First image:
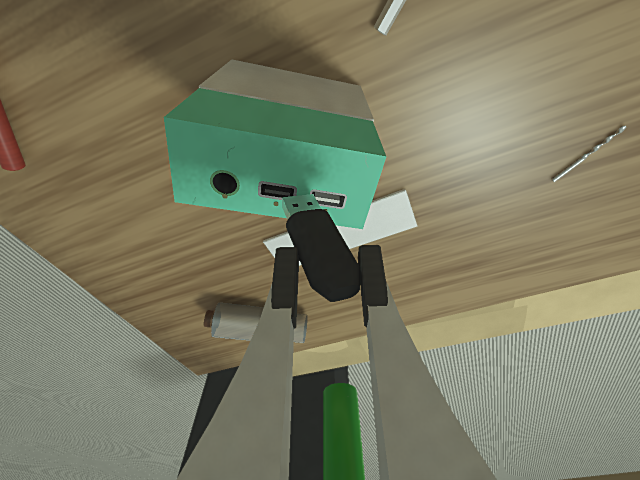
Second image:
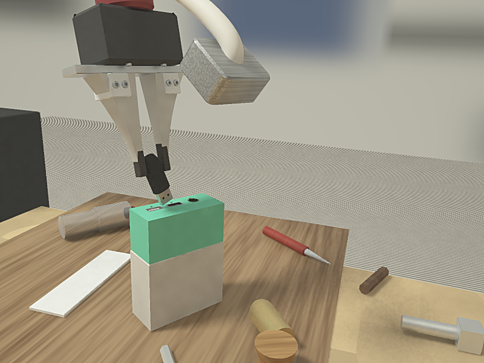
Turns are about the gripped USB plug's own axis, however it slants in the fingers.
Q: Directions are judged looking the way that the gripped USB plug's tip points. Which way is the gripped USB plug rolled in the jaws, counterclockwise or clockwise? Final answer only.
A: Clockwise

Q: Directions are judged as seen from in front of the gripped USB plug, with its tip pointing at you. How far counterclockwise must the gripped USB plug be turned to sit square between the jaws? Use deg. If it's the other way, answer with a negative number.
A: -9.3

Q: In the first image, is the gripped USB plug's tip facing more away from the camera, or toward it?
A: Away

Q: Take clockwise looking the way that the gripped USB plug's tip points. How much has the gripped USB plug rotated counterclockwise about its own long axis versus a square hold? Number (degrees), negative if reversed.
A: -9.3
